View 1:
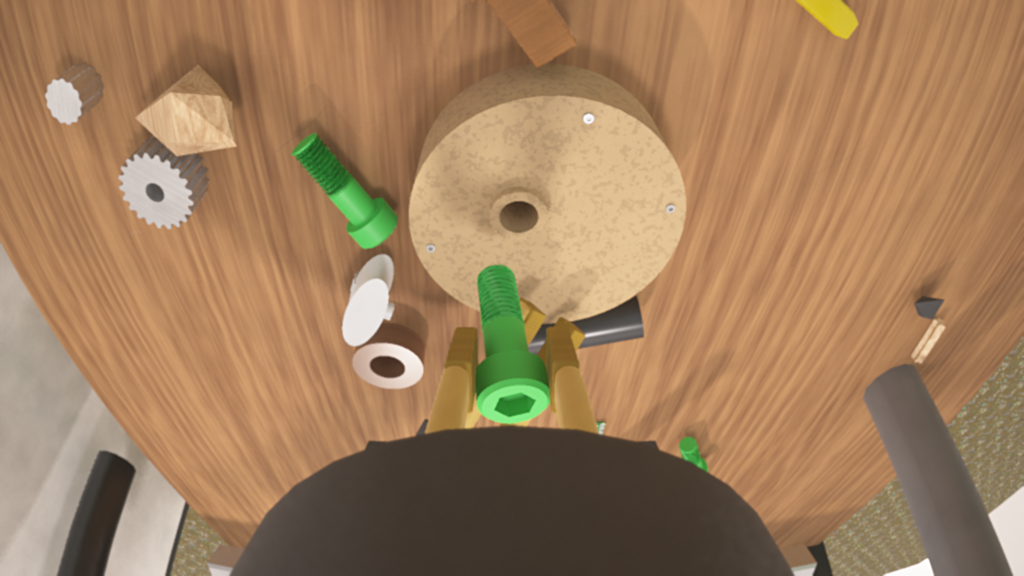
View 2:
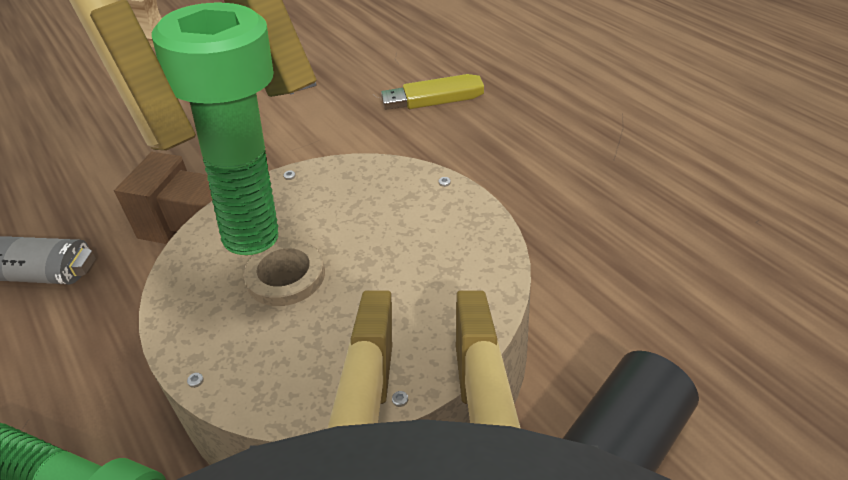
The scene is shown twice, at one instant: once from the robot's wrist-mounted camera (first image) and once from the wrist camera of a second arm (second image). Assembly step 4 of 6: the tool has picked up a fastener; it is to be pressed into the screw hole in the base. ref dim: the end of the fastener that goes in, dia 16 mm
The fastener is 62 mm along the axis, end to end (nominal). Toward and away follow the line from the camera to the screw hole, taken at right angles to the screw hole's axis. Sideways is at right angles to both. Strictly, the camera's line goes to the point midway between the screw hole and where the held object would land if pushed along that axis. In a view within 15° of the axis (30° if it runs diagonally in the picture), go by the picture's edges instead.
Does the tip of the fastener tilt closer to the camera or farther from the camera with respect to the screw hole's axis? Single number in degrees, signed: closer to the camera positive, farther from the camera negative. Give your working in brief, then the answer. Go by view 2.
Tip at (250,237)
50 mm back along its center line: (218,73)
If it were straight, that would be at (197,79)
The difference has a component of 2.3 px farther from the camera
At about 2.11 px/mm, that's 2.3 / 2.11 = 1.1 mm
Its tail end leans asin(1.1 / 50) = 1° that way, so its tip points closer to the camera
=> 1
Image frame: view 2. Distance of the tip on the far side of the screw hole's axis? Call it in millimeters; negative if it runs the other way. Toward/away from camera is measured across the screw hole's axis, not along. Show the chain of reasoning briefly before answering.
View 2: tip at (250,237), screw hole at (283,266)
View 1: tip at (495,278), screw hole at (518,217)
Let g be the gap along the axis, d the offset away from view 2's camera, and s the offset to the right in view 2
s ≈ -6.5 mm
In view 2 it looks 10.3 mm out along the axis: 0.73 g + 0.69 d + 0.01 s = 10.3
In view 1 it looks 24.1 mm out along the axis: 0.58 g - 0.77 d + 0.27 s = 24.1
Solving: g = 26.8 mm, d = -13.4 mm
=> -13.4
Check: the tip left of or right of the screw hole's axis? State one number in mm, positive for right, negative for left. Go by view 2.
-6.5
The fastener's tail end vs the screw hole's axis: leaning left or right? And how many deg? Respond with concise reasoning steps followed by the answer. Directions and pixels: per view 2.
Tip at (250,237)
50 mm back along its center line: (218,73)
If it were straight, that would be at (197,79)
The difference has a component of 21.7 px right
At about 4.47 px/mm, that's 21.7 / 4.47 = 4.9 mm
Its tail end leans asin(4.9 / 50) = 6° that way, so its tip points left
=> Right, 6 degrees
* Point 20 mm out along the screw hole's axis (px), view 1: (520,245)
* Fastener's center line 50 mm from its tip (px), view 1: (510,375)
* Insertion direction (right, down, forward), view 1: [-0.02, -0.68, 0.74]
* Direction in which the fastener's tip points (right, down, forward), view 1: [-0.12, -0.68, 0.73]
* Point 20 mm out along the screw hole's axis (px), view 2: (269,220)
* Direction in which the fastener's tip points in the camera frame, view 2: [-0.01, 0.76, 0.65]
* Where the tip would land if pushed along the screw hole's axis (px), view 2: (272,302)
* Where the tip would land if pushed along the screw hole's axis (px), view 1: (496,237)
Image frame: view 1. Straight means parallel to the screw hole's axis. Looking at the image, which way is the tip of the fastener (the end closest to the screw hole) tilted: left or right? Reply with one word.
left
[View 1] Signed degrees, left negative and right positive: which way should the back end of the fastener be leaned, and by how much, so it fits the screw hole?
-6°
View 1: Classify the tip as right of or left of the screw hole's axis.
Left
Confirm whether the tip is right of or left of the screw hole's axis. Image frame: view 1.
Left
